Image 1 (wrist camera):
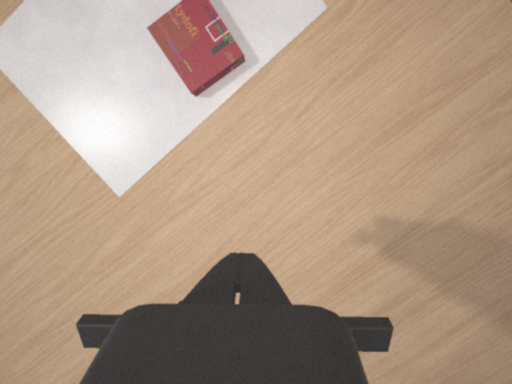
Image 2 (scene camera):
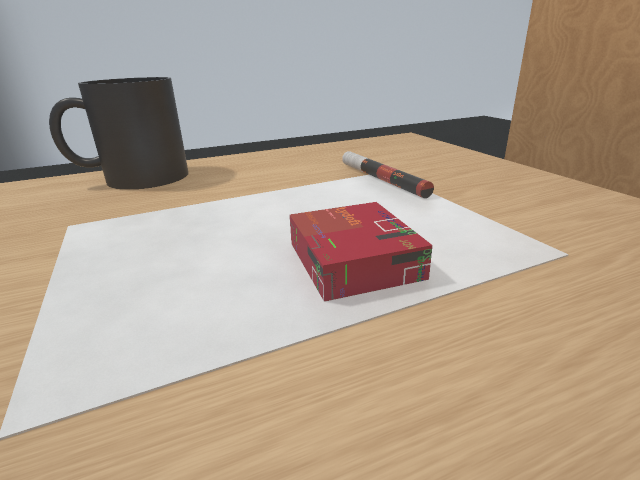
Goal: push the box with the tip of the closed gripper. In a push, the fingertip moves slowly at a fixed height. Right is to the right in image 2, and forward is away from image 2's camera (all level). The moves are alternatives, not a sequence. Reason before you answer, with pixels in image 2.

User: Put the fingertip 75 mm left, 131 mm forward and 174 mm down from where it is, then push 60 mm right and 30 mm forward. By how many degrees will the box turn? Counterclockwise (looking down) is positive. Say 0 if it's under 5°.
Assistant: Center of mass: (353, 244)
Path: (242, 284) to (346, 255)
Looking along the push, its line passes 10 mm right of the center of mass.
Pushing on the right turns it counterclockwise.
Answer: 23

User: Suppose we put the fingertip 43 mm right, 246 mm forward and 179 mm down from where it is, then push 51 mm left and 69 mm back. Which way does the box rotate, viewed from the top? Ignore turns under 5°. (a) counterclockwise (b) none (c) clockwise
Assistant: Center of mass: (353, 244)
Path: (410, 209) to (356, 250)
The line of the push goes through the center of mass.
The fingertip meets that side 36° from head-on, so it slides along it, and the force ends up right of the center of mass.
That turns it counterclockwise.
Answer: a
